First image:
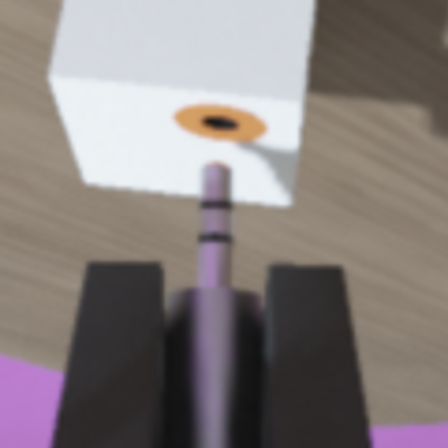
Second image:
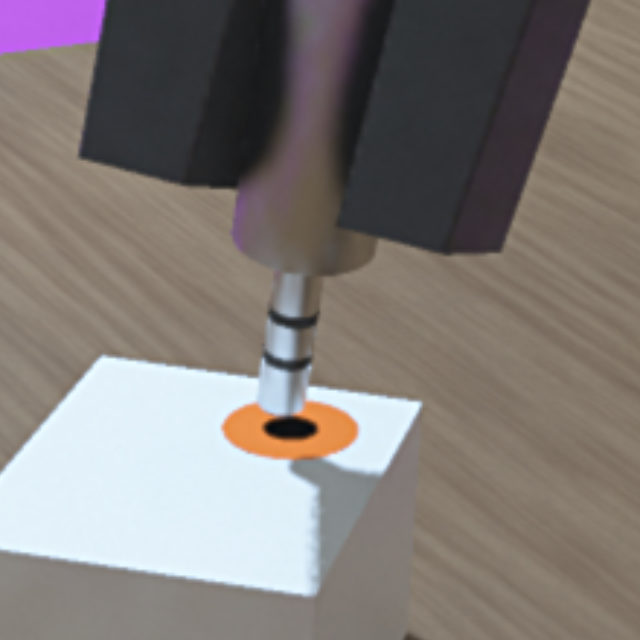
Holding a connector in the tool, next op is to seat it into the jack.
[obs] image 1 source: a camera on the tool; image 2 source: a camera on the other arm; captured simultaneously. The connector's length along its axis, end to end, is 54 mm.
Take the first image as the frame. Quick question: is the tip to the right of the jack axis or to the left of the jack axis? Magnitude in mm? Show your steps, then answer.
Tip at [217, 164], jack at [220, 123]
Gap along the axis ≈ 3.3 mm
Pushed straight in, it lands at [221, 135]
Its miss has a component of 2.6 px to the right
Scale that way ≈ 9.6 px/mm
Offset = 2.6 / 9.6 = 0.3 mm
So: right, 0.3 mm
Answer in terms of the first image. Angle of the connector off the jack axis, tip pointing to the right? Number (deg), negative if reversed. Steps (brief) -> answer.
Tip at [217, 164]
20 mm back along its center line: [213, 354]
If it were straight, that would be at [190, 350]
The difference has a component of 23.2 px to the right
At about 9.94 px/mm, that's 23.2 / 9.94 = 2.3 mm
Its rear end leans asin(2.3 / 20) = 7° that way, so its tip points to the left
So: -7
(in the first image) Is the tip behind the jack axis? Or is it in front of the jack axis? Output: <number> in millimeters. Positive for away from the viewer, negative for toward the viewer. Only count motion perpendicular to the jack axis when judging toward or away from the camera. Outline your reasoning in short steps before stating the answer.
The first image: tip at [217, 164], jack at [220, 123]
The second image: tip at [279, 407], jack at [290, 428]
Let g be the gap along the axis, d the offset away from the first image's camera, and s the offset to the right in the first image
s ≈ 0.3 mm
In the first image it looks 4.3 mm out along the axis: 0.92 g + 0.39 d = 4.3
In the second image it looks 1.5 mm out along the axis: 0.89 g - 0.42 d - 0.15 s = 1.5
Solving: g = 3.3 mm, d = 3.3 mm
So: +3.3
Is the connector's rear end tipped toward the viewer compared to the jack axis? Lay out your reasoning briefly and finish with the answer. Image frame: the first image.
If it were straight, the connector would be seen about 69° from end-on
It's seen about 74° from end-on
Its rear end leans 74 - 69 = 5° away from the viewer, so its tip points toward the viewer
So: no
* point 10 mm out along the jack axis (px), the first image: [207, 214]
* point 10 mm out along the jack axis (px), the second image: [296, 305]
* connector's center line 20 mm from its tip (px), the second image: [315, 164]
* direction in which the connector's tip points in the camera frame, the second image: [-0.21, 0.88, 0.43]
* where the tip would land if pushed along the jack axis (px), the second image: [278, 448]
